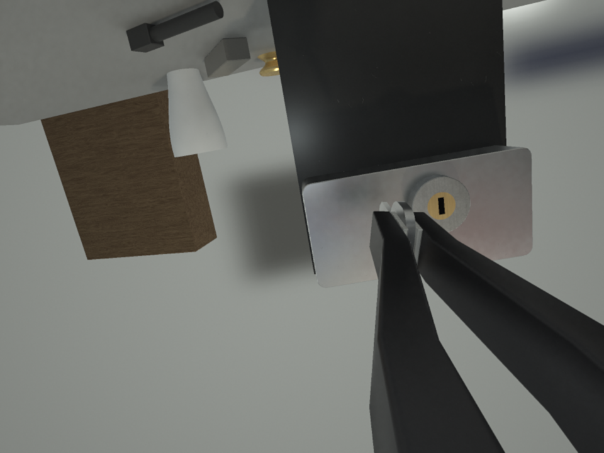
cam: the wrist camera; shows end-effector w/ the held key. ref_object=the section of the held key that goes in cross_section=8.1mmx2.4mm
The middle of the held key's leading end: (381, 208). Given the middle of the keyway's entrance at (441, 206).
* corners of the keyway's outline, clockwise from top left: (437, 197), (443, 196), (445, 213), (439, 214)
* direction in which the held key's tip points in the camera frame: [-0.01, -0.35, 0.94]
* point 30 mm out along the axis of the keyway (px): (468, 220)
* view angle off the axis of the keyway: 24°
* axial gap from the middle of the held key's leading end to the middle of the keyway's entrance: 8 mm
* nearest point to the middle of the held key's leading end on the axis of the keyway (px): (447, 209)
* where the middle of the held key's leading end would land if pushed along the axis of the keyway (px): (378, 205)

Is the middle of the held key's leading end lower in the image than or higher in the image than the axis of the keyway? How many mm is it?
1 mm higher

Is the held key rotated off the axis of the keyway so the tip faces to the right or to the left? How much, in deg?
Can't tell exactly from this view: somewhere between 4° left and 26° right. A closer look or another angle would help.

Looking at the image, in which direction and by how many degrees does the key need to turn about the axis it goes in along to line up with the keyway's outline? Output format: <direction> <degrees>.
counterclockwise 11

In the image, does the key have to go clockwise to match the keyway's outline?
No.

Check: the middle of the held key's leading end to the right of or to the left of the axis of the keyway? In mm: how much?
32 mm left

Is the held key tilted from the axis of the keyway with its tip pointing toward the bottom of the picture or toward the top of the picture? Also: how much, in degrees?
Unclear from this view: somewhere between 32° up and 2° up. I'd look again from closer, or from another side.
